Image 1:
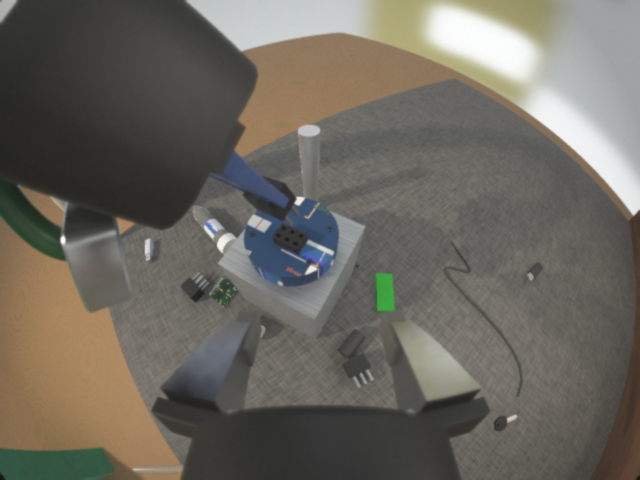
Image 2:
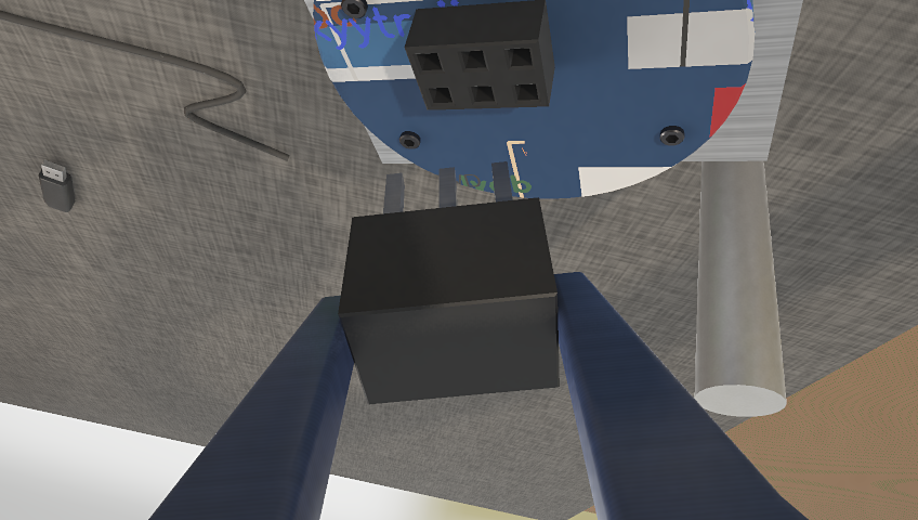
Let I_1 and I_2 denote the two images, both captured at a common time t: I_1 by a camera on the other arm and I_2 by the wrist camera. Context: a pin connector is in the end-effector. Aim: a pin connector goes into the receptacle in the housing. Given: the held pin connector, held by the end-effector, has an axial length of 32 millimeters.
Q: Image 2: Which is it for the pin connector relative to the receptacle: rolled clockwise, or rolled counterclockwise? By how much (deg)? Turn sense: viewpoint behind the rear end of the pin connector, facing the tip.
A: clockwise, 5°
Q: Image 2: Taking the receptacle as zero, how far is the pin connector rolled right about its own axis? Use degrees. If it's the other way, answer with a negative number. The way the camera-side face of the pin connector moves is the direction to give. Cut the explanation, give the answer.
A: 5
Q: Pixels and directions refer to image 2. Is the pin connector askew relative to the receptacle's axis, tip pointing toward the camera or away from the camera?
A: away
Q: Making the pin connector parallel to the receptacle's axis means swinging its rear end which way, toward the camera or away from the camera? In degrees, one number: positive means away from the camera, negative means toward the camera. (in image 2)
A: 19
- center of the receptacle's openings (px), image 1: (289, 235)
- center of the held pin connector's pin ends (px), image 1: (286, 215)
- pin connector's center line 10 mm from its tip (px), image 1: (279, 207)
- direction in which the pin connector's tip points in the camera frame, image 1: [0.34, 0.42, 0.84]
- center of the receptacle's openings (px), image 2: (478, 79)
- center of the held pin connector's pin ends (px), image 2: (450, 195)
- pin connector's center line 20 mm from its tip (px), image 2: (453, 283)
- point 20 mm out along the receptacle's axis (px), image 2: (457, 168)
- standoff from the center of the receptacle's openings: 26 mm
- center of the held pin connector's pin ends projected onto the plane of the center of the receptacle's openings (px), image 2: (477, 79)
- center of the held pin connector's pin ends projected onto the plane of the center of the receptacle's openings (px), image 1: (289, 235)
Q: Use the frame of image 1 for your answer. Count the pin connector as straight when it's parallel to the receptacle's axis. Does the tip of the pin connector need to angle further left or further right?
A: Further left
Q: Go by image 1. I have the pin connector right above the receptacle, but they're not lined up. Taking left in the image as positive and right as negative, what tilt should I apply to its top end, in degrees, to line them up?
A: -21°
